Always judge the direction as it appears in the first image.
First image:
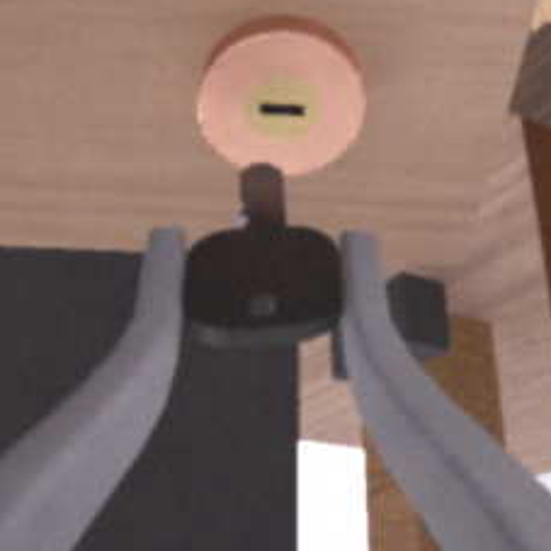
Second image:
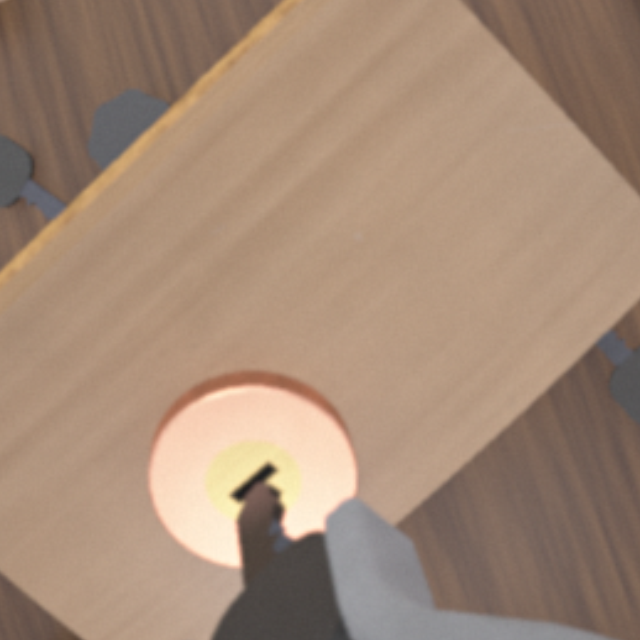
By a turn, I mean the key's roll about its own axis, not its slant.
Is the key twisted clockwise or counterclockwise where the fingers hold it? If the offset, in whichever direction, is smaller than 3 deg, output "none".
Counterclockwise
